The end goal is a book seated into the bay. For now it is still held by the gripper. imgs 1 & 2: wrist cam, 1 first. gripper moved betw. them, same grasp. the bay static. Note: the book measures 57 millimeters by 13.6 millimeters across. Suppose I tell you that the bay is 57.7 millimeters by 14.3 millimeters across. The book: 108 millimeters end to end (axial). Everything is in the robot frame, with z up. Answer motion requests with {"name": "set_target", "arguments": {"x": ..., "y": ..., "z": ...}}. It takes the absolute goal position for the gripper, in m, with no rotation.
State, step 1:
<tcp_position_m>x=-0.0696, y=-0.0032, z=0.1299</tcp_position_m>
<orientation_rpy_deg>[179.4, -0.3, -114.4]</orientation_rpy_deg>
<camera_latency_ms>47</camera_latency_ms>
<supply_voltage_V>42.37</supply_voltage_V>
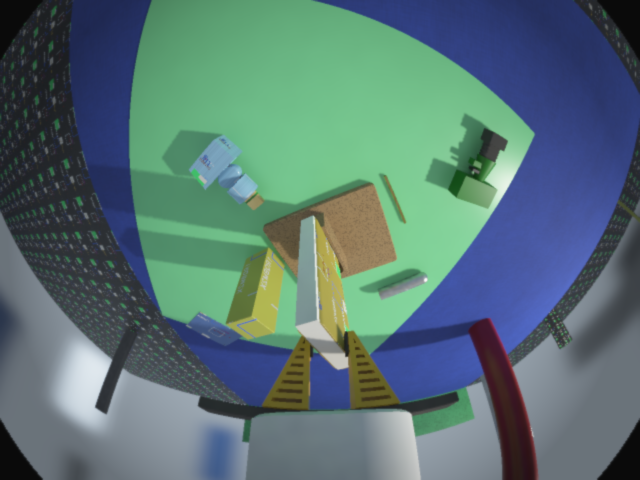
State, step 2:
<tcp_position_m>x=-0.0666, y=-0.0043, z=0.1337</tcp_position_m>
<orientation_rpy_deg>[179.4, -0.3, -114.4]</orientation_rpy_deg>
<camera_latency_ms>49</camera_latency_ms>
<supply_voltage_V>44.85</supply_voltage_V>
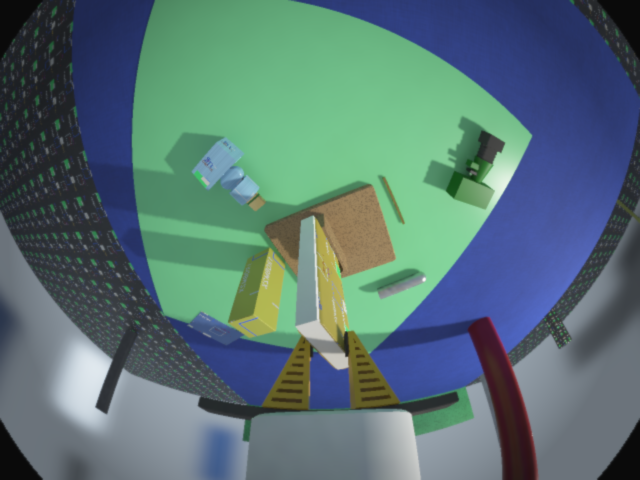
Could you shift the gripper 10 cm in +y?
{"name": "set_target", "arguments": {"x": -0.0666, "y": 0.0957, "z": 0.1337}}

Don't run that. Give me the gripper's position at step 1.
x=-0.0696, y=-0.0032, z=0.1299
